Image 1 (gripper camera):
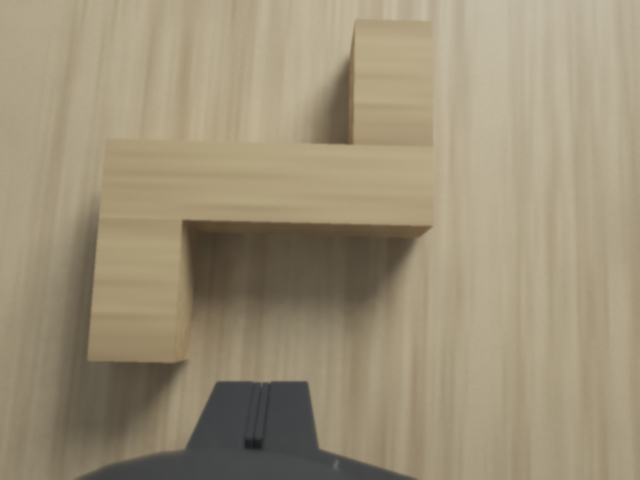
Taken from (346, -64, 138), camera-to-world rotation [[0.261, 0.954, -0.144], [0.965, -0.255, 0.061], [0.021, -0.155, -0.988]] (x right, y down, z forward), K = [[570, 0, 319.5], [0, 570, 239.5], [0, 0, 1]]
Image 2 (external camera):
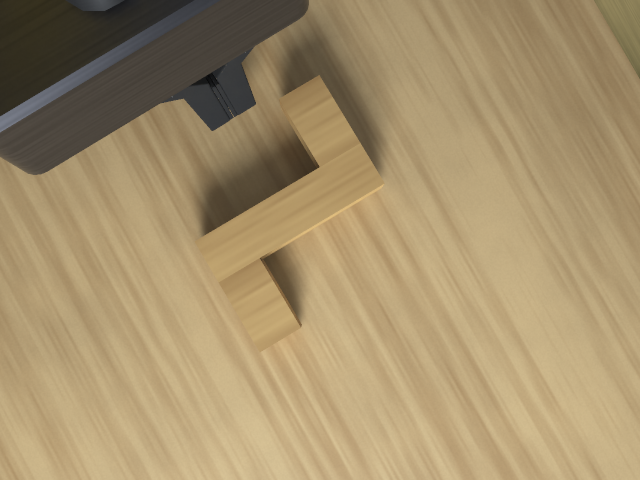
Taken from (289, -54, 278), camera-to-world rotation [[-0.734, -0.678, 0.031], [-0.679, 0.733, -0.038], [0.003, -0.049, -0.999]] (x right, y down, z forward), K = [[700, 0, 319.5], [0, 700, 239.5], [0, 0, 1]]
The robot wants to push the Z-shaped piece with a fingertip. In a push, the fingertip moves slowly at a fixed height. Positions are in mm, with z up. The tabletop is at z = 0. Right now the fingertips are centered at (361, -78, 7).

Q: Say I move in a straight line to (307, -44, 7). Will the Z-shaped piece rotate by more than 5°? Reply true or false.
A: true

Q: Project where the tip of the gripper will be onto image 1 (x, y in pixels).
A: (346, 149)

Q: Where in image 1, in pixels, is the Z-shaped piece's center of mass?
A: (271, 190)
